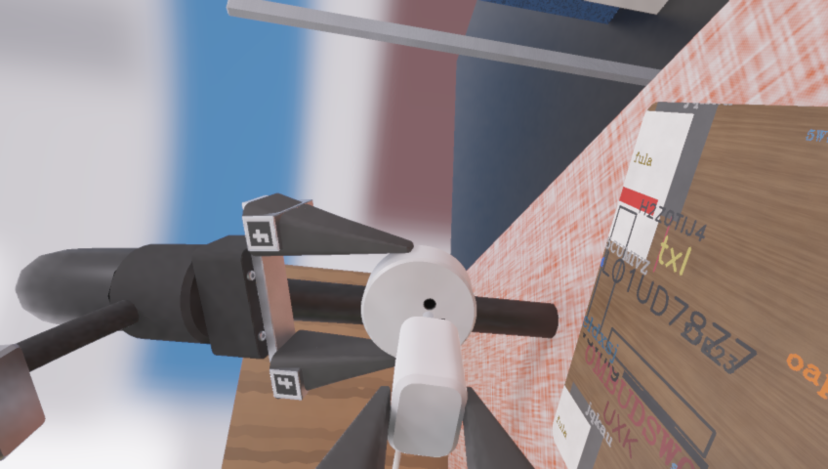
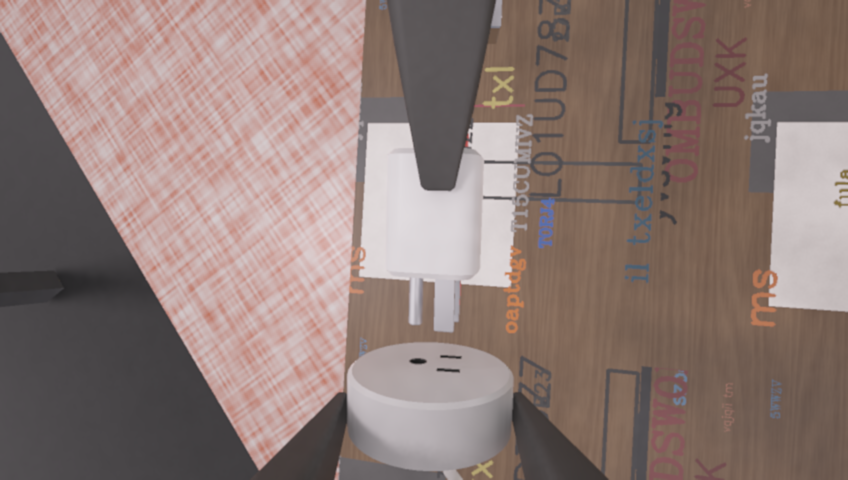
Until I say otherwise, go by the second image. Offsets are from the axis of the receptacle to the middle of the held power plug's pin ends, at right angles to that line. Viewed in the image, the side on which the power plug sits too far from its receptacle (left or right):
Left
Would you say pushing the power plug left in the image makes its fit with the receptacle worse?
Yes
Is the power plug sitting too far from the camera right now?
No
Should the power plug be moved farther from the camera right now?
Yes
